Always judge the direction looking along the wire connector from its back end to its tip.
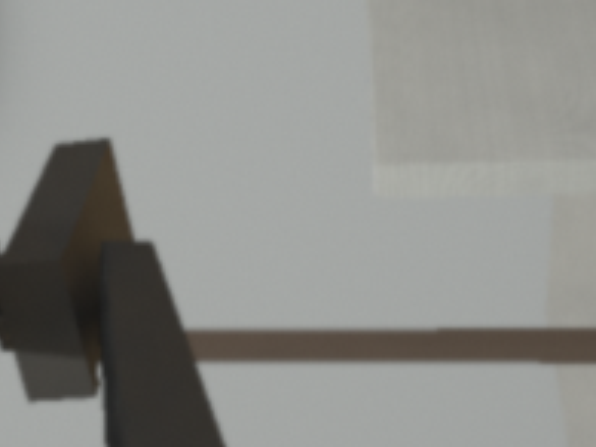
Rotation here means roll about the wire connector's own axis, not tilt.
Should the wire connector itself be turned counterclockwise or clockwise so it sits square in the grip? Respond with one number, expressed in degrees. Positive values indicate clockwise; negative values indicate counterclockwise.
14.5
